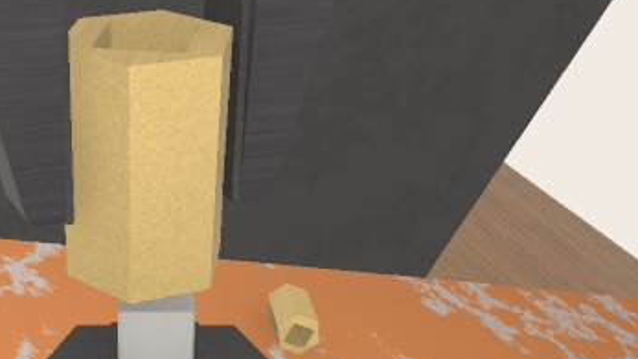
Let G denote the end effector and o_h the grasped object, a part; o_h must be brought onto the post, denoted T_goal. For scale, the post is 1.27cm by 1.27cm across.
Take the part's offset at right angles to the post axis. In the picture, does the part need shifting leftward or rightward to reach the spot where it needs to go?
It needs shifting rightward.
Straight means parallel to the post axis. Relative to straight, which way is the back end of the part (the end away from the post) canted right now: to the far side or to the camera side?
Camera side
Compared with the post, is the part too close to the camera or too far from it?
Too close
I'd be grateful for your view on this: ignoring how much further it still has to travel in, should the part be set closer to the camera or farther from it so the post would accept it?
farther
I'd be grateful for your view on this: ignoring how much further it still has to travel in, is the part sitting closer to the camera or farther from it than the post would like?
closer
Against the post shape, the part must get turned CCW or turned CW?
CCW
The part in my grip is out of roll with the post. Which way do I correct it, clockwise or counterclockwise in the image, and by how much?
Counterclockwise, by 11°.
